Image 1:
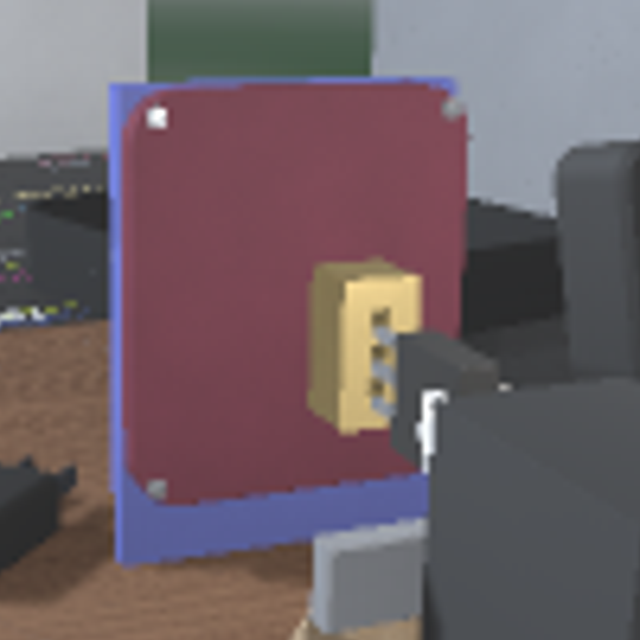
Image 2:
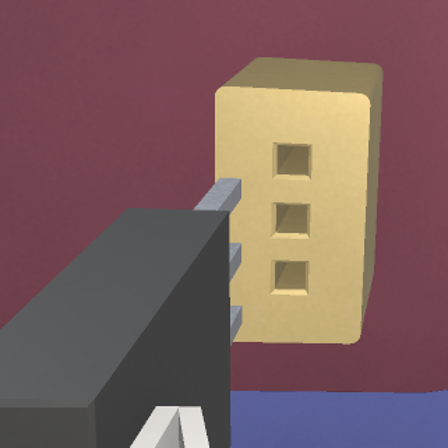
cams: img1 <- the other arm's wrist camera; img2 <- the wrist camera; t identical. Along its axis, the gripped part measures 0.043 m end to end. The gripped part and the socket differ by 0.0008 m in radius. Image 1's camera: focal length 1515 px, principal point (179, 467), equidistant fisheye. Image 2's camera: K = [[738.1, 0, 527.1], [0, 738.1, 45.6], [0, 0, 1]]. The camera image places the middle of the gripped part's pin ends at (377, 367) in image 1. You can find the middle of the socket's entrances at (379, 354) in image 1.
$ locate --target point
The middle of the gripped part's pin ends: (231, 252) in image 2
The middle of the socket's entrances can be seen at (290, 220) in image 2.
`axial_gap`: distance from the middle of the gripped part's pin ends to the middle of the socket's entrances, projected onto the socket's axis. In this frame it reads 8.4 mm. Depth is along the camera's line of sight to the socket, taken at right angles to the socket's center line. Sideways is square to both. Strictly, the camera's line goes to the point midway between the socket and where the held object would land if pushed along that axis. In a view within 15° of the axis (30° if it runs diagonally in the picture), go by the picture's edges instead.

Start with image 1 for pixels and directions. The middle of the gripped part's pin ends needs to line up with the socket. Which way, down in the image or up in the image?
Up

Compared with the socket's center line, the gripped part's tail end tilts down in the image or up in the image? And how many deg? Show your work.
Tip at (377, 367)
10 mm back along its center line: (398, 380)
If it were straight, that would be at (398, 380)
The difference has a component of 0.0 px down in the image
At about 4.73 px/mm, that's 0.0 / 4.73 = 0.0 mm
Its tail end leans asin(0.0 / 10) = 0° that way
Final answer: 0 degrees

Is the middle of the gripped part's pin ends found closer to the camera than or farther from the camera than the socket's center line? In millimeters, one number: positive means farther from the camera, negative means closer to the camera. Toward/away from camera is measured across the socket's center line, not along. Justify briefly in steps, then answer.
Image 1: tip at (377, 367), socket at (379, 354)
Image 2: tip at (231, 252), socket at (290, 220)
Let g be the gap along the axis, d the offset away from image 1's camera, and s the offset downward in image 1
s ≈ 2.9 mm
In image 1 it looks 0.9 mm out along the axis: 0.53 g + 0.85 d - 0.01 s = 0.9
In image 2 it looks -4.5 mm across the axis (right is positive): 0.99 d - 0.15 s = -4.5
Solving: g = 8.3 mm, d = -4.1 mm
Final answer: -4.1

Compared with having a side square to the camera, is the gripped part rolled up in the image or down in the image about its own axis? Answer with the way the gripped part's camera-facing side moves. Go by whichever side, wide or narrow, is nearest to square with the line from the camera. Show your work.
Across its tip, its midline runs from (375, 408) to (378, 326)
Square to the camera, that would run from (355, 404) to (398, 331)
So it's rolled about 33° down in the image
Final answer: Down

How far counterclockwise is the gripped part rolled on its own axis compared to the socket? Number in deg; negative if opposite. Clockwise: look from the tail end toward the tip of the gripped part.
+1
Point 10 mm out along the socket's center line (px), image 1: (400, 366)
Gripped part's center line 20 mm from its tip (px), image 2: (165, 357)
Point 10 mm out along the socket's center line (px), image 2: (271, 258)
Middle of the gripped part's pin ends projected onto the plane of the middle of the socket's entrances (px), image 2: (250, 221)
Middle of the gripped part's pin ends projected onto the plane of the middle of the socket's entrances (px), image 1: (359, 357)
